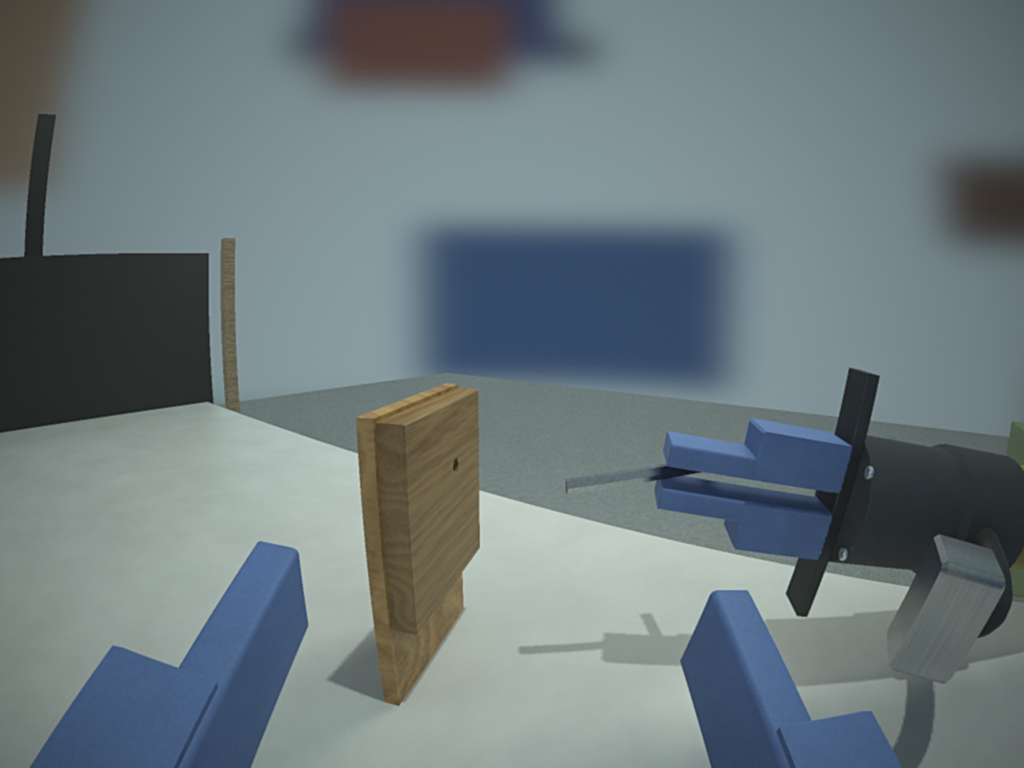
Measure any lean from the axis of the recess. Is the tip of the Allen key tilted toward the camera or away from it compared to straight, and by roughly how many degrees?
Toward the camera, 14°
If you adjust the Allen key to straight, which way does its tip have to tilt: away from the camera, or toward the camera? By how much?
Away from the camera, 14 degrees
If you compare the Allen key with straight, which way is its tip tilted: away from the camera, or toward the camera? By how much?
Toward the camera, 14 degrees
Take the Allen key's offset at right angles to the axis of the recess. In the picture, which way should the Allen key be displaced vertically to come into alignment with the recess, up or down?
Up
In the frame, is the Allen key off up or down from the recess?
down
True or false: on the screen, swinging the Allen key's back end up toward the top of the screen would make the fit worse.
True
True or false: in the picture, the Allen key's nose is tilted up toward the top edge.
False
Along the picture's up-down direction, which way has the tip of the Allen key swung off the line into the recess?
Downward
